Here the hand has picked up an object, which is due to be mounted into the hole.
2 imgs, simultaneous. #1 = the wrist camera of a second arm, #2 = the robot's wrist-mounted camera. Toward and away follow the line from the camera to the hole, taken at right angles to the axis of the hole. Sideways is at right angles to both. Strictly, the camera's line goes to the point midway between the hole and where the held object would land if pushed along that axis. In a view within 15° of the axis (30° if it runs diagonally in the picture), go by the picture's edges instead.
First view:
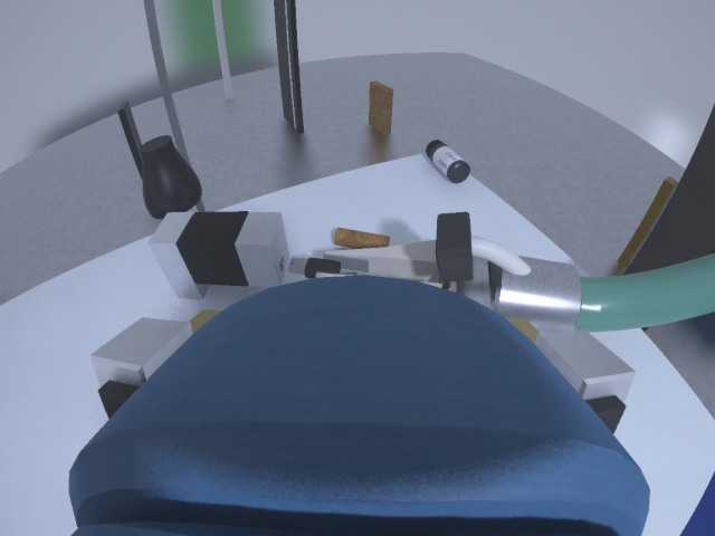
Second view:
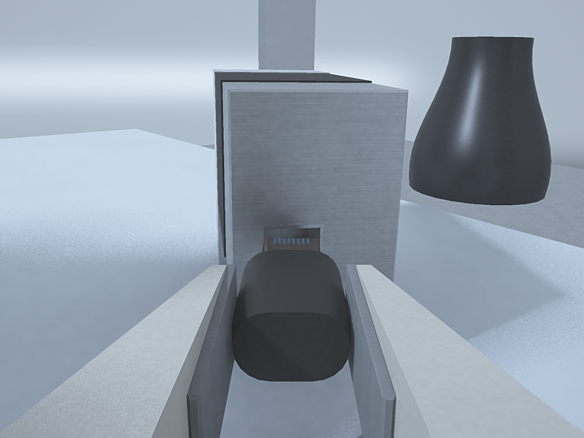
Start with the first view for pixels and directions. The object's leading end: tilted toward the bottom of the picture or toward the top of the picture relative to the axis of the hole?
up
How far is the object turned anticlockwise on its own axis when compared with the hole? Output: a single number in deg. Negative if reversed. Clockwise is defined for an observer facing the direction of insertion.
1
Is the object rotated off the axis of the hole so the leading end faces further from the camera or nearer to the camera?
further
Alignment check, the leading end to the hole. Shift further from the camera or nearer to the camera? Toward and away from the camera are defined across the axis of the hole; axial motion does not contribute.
further
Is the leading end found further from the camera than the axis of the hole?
no
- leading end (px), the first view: [290, 264]
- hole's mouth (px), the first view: [281, 263]
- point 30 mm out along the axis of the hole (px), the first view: [316, 264]
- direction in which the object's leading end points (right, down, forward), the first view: [-0.98, -0.14, 0.12]
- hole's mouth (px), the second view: [293, 243]
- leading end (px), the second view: [291, 252]
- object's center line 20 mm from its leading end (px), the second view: [291, 289]
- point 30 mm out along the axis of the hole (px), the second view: [320, 298]
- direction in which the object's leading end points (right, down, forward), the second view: [0.00, -0.27, 0.96]
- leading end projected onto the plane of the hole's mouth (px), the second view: [285, 239]
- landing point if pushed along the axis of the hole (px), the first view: [281, 264]
